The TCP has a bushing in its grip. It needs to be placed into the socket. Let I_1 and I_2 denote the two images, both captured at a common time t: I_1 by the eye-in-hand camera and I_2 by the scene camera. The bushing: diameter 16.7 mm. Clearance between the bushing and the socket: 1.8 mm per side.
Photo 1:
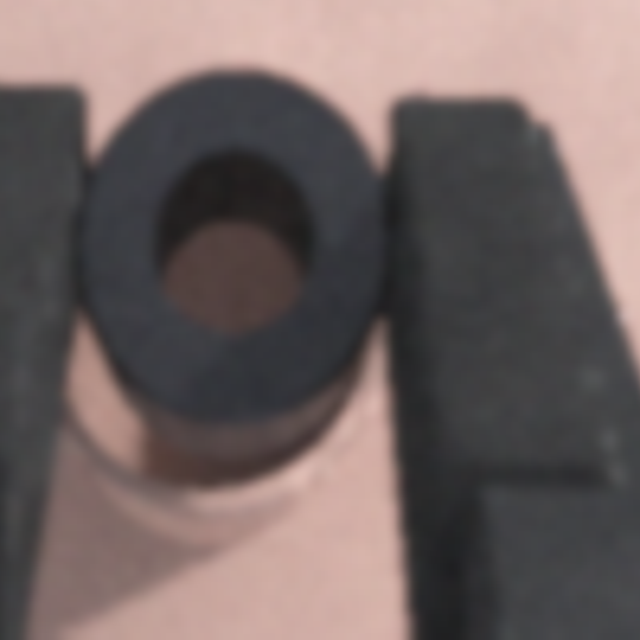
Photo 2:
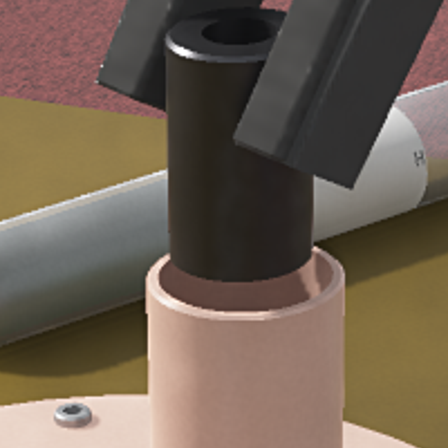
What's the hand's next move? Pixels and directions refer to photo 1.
It's lined up and straight, so slide it straight in.
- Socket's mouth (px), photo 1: (214, 299)
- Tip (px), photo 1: (231, 299)
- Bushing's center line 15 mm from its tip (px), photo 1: (232, 268)
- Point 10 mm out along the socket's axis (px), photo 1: (214, 279)
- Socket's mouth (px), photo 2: (245, 274)
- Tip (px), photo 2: (240, 252)
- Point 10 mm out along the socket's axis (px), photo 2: (244, 197)
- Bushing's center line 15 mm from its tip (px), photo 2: (240, 134)
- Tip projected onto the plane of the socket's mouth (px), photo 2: (240, 271)
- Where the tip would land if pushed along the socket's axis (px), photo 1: (231, 304)
